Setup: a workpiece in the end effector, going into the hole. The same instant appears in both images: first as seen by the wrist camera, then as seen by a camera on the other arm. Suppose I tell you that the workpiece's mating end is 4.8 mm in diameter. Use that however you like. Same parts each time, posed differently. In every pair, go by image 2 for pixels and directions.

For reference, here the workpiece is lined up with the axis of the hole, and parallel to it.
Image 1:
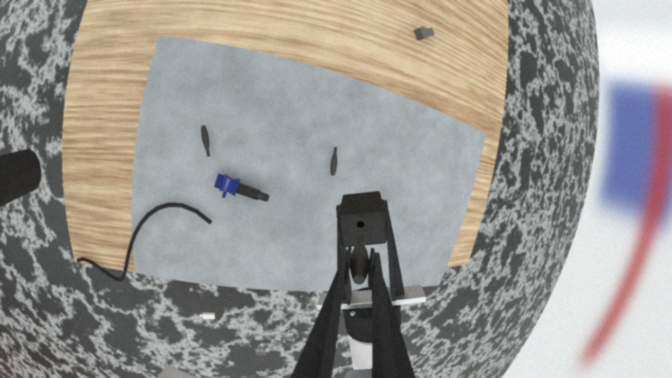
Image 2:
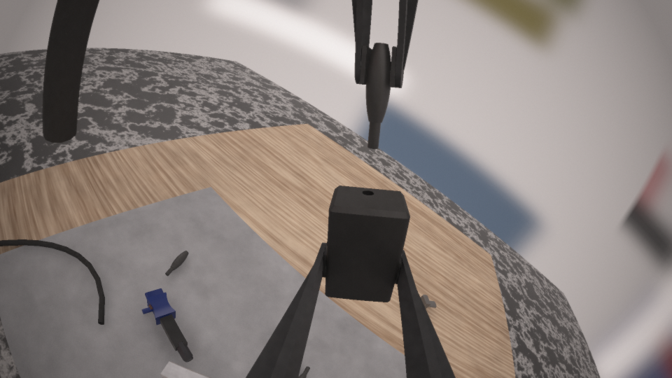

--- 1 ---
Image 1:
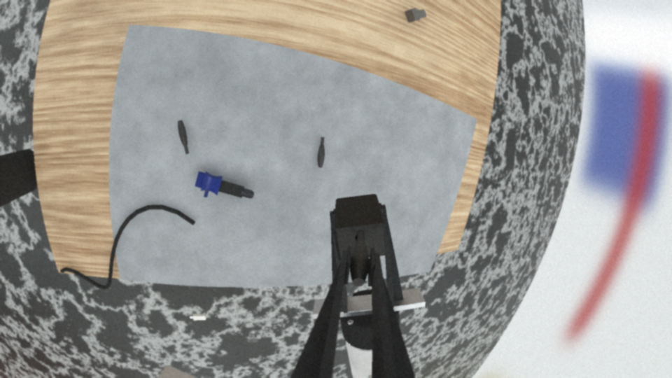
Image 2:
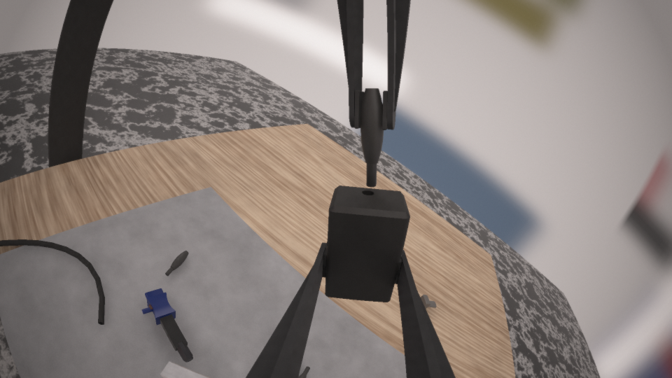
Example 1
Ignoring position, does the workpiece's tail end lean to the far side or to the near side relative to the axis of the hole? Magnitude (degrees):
1 degree to the near side
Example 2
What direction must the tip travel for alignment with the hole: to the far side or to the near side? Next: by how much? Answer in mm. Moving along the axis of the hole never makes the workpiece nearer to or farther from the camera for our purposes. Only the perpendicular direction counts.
4 mm to the near side
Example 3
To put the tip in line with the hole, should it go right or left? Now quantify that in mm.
1 mm left
